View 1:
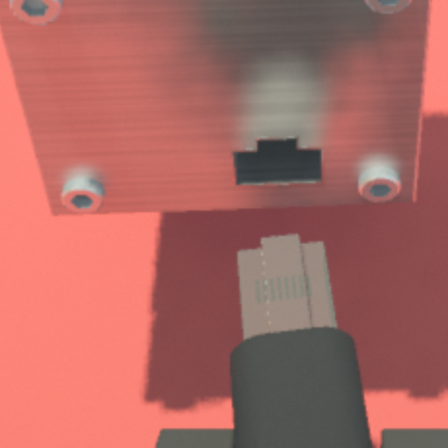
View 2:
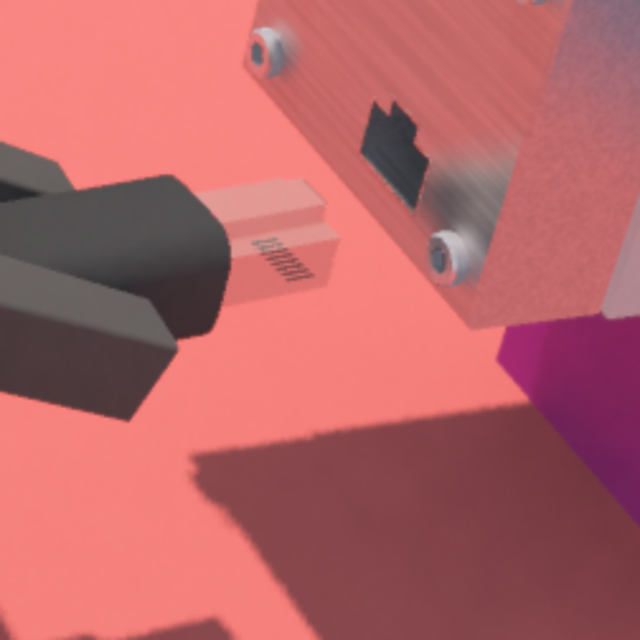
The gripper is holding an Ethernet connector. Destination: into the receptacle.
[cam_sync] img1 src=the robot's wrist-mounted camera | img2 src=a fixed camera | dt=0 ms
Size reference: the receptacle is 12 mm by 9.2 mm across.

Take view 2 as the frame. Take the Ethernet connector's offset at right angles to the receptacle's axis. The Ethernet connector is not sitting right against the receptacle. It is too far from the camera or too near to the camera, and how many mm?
Too far from the camera, by 5 mm.
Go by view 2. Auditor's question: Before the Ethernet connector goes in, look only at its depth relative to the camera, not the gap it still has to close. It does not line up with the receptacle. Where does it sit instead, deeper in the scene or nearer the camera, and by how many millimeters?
Deeper in the scene, 5 mm
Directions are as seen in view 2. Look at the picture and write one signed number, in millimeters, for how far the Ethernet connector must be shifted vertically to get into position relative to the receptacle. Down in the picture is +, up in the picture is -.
-7 mm
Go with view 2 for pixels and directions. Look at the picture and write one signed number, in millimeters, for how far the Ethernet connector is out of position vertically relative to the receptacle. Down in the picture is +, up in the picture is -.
+7 mm
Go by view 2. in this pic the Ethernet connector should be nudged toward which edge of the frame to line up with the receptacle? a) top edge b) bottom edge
a
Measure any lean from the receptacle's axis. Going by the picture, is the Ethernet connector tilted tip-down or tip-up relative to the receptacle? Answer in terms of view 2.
tip-up
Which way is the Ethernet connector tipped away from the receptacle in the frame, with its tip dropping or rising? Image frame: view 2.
rising
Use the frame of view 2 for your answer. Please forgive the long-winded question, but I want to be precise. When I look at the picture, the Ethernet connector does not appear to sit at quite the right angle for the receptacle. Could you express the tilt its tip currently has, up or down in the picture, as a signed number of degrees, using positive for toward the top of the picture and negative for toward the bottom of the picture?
+3°
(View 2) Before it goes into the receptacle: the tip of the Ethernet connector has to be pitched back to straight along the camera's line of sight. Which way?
Toward the lens
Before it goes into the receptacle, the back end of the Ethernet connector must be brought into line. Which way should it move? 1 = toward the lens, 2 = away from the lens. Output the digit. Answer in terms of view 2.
2
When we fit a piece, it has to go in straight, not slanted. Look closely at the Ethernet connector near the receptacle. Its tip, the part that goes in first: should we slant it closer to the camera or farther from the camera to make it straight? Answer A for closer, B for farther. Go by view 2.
A
